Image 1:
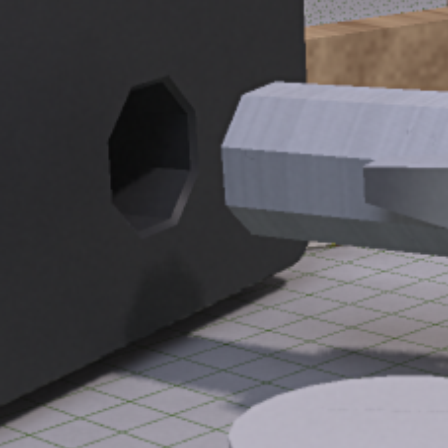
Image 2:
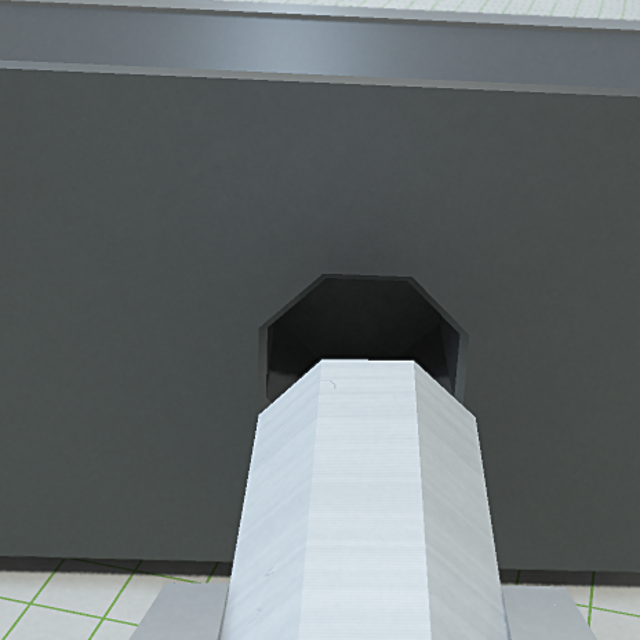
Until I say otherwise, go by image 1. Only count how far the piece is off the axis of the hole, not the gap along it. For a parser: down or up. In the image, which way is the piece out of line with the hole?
up
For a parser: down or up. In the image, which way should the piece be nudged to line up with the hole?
down
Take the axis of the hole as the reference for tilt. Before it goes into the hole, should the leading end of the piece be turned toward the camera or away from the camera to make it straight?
toward
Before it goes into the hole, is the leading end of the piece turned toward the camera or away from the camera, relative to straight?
away
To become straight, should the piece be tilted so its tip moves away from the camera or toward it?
It should be tilted so its tip moves toward the camera.
